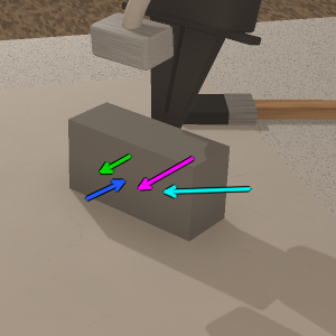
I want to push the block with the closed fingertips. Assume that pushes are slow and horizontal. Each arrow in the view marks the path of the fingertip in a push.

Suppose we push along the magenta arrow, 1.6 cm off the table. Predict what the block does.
It slides along with almost no turn.
